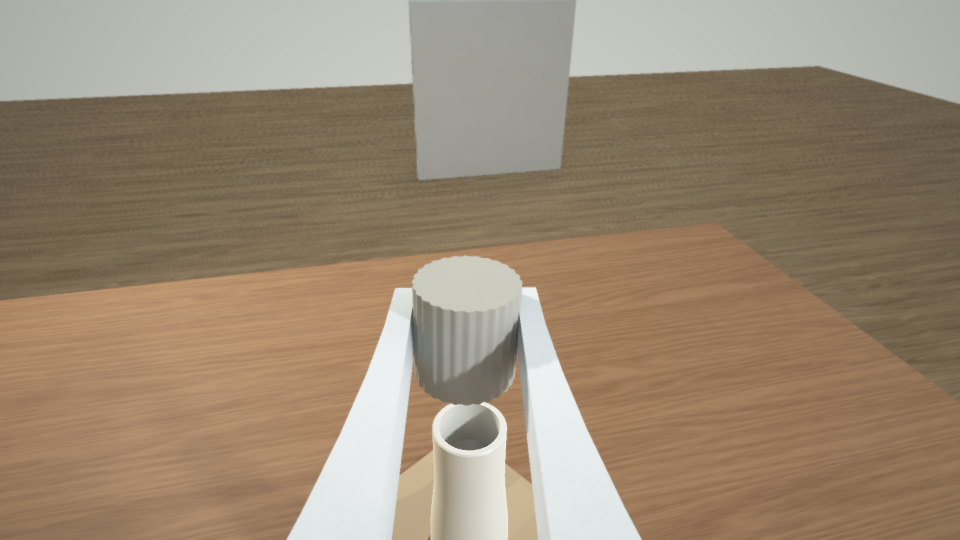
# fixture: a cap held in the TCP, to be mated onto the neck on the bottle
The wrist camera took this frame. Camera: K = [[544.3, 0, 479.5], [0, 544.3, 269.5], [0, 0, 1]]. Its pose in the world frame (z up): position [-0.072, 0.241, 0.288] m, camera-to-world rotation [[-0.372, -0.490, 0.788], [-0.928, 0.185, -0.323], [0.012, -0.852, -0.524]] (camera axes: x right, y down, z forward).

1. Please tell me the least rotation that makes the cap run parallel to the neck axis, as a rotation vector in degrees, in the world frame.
[-2, -2, 0]
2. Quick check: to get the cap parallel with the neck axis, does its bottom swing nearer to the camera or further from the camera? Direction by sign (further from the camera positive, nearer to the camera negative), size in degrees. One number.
2
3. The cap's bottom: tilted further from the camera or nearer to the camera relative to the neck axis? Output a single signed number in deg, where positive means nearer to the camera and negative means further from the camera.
2
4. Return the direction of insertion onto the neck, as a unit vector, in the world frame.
[0.00, 0.00, -1.00]
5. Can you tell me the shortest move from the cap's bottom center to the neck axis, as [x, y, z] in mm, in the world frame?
[0.2, -1.3, 0.0]
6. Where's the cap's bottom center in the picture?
(465, 370)
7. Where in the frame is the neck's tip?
(469, 425)
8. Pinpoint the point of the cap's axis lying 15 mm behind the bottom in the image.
(466, 319)
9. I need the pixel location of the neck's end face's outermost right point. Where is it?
(506, 425)
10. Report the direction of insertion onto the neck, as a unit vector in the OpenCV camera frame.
[-0.01, 0.85, 0.52]
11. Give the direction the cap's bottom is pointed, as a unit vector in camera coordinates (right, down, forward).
[-0.03, 0.87, 0.49]
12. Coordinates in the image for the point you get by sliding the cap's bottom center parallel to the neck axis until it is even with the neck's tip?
(465, 427)
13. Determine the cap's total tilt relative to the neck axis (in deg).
3
